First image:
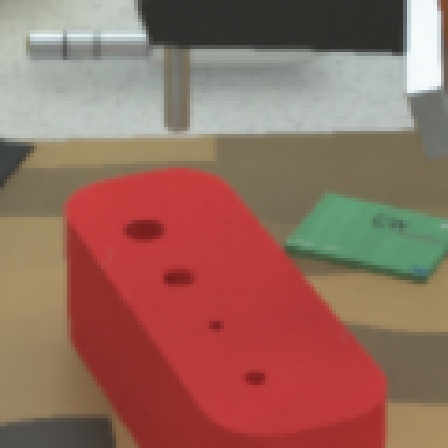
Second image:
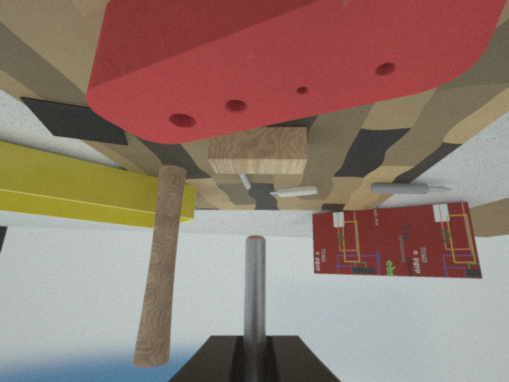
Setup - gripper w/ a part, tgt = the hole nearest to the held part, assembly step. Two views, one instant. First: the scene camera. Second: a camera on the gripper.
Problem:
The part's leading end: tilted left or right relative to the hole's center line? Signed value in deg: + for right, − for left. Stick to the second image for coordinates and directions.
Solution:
-1
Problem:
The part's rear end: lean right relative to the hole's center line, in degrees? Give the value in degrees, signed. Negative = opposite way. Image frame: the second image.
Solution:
1
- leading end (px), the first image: (177, 128)
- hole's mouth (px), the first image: (179, 276)
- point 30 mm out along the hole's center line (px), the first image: (178, 136)
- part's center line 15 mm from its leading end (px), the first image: (177, 55)
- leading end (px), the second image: (255, 236)
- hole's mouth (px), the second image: (236, 107)
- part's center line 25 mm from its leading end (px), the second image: (254, 355)
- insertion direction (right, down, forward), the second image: [0.03, -0.96, 0.28]
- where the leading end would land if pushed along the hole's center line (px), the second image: (259, 106)
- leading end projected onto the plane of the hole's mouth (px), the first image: (179, 293)
